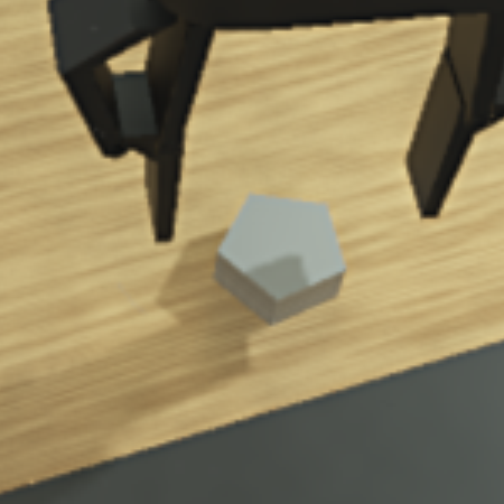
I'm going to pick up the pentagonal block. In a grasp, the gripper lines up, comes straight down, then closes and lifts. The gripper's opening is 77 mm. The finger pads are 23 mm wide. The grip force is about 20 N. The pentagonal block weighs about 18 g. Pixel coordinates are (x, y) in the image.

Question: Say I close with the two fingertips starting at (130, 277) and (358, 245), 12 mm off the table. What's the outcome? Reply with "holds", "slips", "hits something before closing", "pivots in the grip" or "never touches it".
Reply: holds
